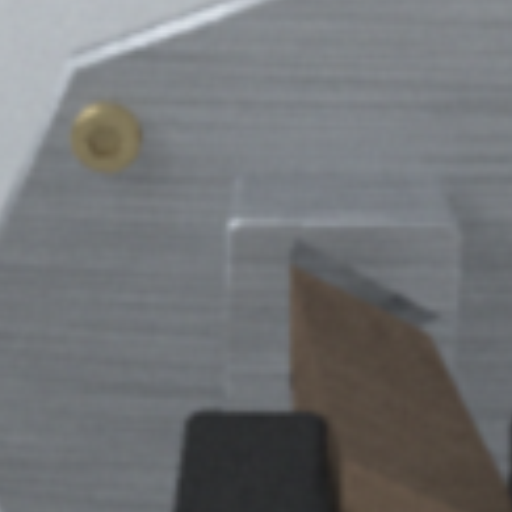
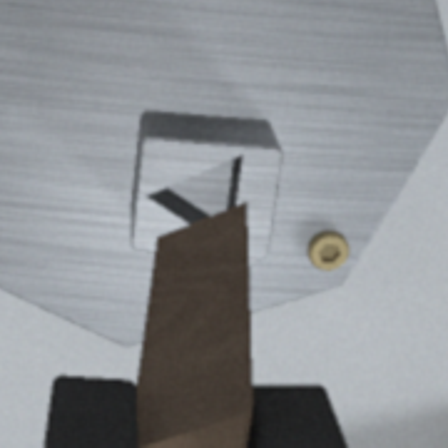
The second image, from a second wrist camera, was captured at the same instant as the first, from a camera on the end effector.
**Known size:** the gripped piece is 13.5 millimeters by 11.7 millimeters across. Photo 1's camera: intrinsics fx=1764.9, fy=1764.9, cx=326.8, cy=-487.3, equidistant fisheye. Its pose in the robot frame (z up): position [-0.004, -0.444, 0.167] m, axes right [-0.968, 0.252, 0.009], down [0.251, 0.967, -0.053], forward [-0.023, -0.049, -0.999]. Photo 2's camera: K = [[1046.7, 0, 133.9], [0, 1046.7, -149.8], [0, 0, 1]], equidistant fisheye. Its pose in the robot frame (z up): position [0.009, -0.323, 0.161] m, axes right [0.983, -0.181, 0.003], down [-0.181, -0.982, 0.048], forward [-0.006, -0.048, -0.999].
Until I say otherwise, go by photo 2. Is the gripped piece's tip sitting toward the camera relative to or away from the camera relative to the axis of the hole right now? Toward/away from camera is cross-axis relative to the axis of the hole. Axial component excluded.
Away
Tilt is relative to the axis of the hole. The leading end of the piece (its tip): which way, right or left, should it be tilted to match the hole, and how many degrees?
Left, 6°
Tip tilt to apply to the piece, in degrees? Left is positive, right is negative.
+6°
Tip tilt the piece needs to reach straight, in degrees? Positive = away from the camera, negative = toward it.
+4°
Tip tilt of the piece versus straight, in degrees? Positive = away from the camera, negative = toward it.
-4°
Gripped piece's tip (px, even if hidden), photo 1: [336, 335]
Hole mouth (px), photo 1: [341, 315]
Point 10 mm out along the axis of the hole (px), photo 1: [343, 360]
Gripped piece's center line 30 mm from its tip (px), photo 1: [379, 465]
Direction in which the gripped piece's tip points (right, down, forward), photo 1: [-0.09, 0.15, 0.98]
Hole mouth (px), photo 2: [206, 201]
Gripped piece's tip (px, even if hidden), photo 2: [213, 240]
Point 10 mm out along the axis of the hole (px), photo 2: [211, 227]
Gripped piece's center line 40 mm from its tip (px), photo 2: [207, 421]
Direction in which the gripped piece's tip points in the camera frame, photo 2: [0.08, -0.14, 0.99]
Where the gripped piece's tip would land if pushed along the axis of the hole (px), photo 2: [208, 214]
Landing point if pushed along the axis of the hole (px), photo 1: [335, 294]
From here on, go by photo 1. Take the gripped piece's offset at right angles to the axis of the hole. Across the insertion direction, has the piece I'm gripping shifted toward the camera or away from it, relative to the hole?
It has shifted toward the camera.
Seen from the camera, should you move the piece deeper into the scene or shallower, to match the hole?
Deeper
